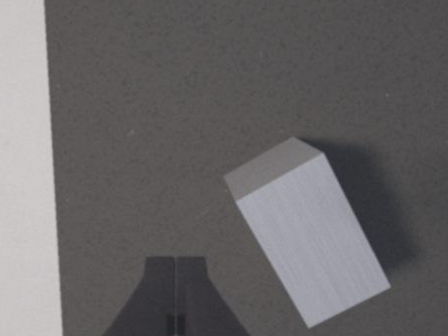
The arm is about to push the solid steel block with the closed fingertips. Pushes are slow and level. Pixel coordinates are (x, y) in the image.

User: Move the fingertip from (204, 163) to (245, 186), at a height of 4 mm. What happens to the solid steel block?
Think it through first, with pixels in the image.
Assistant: In the image, it goes mostly right.
The center of mass is at (300, 227). Projected to the push's height, it's at (289, 213).
The push's line passes through the center of mass.
Pushing right, through the center of mass, slides it with almost no turn.
Answer: It slides along with almost no turn.
